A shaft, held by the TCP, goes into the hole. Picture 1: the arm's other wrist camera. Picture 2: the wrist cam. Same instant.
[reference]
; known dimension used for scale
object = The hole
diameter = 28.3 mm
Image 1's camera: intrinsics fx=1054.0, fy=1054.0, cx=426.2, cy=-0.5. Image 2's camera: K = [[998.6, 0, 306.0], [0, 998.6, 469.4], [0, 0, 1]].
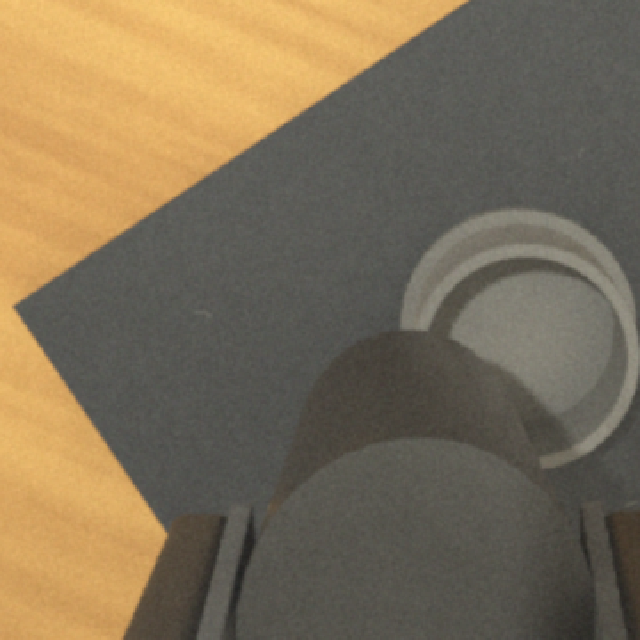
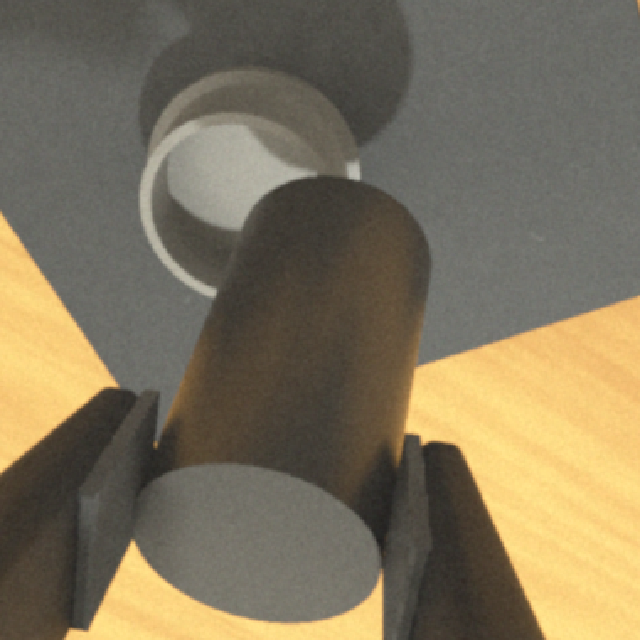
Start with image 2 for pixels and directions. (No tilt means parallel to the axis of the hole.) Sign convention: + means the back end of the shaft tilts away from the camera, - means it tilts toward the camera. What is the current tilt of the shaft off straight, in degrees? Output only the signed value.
+10
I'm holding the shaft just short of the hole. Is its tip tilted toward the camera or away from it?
Toward the camera.
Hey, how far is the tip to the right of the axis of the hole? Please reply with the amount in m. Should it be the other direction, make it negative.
+0.0152
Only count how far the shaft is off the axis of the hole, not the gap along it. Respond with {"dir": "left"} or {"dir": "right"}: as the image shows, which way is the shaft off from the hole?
{"dir": "right"}
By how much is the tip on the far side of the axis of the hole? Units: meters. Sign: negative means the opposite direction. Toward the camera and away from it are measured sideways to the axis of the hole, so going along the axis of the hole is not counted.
-0.0066
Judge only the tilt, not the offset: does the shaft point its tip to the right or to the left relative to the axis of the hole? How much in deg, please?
right, 1 deg
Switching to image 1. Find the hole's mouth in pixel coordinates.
(526, 357)
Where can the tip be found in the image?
(407, 443)
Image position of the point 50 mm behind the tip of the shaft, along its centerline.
(417, 622)
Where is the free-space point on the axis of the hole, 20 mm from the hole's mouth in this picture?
(540, 417)
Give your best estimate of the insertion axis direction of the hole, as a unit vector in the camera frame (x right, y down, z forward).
[0.01, -0.02, 1.00]
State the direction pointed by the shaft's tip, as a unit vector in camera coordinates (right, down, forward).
[-0.03, 0.15, 0.99]
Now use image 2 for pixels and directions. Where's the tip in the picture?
(334, 261)
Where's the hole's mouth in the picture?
(239, 214)
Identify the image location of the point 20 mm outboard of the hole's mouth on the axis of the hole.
(214, 276)
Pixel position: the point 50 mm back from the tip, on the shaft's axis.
(256, 543)
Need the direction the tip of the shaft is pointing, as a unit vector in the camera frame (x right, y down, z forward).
[0.18, -0.74, 0.65]
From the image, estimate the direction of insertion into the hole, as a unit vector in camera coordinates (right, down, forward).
[0.12, -0.63, 0.77]
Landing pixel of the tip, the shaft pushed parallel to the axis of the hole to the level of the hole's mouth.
(345, 208)
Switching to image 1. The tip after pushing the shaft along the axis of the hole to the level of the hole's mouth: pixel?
(410, 388)
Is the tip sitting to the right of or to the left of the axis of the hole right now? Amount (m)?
left, 0.0163 m
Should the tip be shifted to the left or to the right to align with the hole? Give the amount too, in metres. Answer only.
right, 0.0163 m
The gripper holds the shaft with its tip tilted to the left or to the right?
The tip is tilted to the left.
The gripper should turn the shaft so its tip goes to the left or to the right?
So the tip goes to the right.
